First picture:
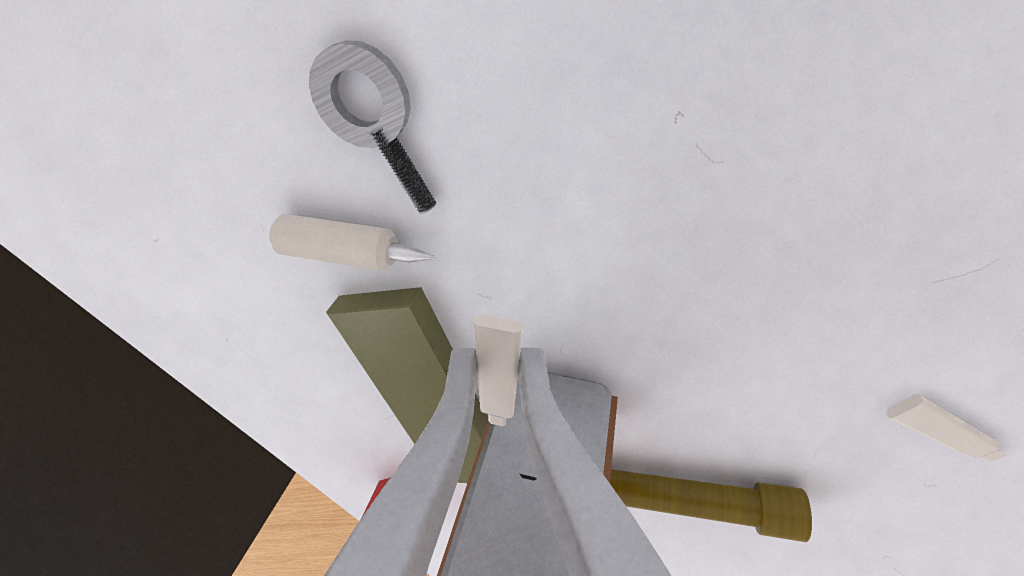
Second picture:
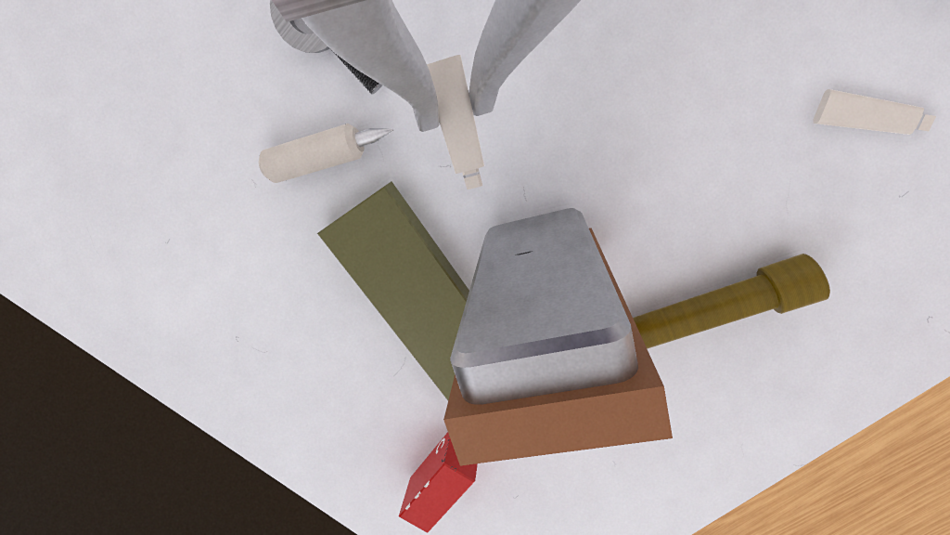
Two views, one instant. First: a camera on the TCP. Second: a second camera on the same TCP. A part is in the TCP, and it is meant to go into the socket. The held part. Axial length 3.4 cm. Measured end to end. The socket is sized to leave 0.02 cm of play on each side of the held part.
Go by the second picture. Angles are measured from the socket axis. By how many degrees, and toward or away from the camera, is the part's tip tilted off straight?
2.7 degrees, toward the camera.
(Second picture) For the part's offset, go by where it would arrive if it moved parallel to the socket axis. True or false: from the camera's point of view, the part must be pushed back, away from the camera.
False
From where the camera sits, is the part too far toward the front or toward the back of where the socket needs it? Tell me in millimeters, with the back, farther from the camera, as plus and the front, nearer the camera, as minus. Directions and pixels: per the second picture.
+1.2 mm
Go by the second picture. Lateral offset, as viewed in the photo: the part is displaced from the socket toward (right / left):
Left
